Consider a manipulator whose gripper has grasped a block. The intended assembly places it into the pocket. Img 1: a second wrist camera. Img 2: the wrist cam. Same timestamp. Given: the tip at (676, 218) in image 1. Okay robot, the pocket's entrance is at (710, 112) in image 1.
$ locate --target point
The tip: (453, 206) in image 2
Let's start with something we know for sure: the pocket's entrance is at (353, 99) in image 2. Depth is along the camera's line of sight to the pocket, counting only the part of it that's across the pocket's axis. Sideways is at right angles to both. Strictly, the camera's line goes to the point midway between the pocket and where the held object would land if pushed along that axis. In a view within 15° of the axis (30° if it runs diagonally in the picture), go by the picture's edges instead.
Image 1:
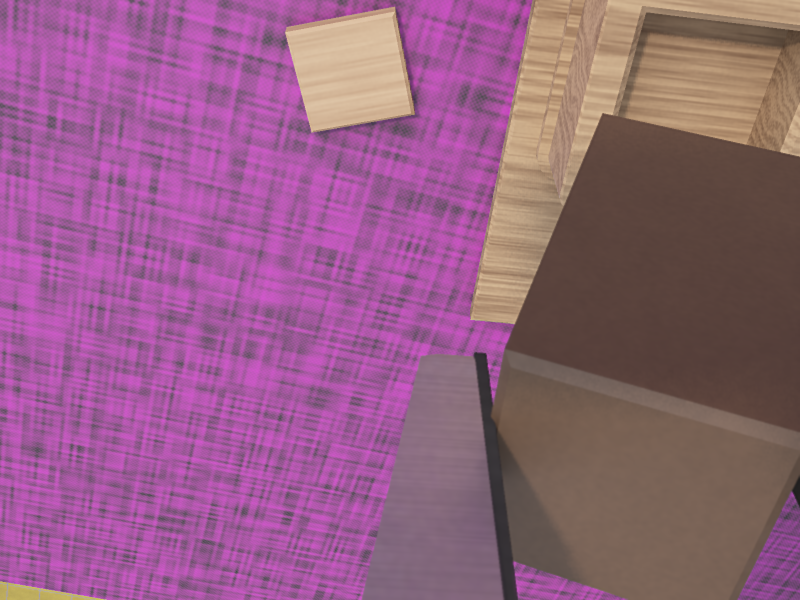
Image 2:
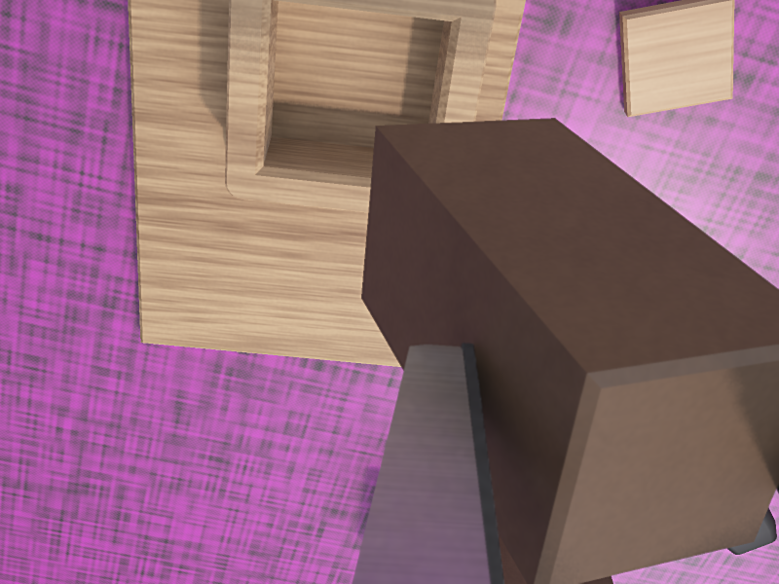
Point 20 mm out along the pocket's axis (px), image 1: (747, 169)
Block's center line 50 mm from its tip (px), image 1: (621, 486)
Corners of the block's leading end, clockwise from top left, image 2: (379, 129), (544, 122), (516, 272), (366, 288)
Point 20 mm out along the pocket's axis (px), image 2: (348, 148)
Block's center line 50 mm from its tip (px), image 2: (671, 457)
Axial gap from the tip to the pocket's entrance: 36.1 mm
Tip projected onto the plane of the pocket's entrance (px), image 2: (439, 107)
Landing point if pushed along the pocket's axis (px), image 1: (622, 105)
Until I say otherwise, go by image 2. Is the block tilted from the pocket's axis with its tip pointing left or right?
Left
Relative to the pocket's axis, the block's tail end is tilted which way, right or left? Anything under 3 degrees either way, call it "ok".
Right
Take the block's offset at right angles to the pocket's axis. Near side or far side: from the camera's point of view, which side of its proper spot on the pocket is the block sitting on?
Far side
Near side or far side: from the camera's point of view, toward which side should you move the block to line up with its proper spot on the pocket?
Near side
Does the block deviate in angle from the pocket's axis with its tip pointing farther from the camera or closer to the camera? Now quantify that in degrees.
Closer, 1 degree
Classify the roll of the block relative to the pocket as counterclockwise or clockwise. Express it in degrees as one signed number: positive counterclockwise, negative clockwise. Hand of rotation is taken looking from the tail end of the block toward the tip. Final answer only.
2
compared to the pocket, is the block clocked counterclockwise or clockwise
counterclockwise
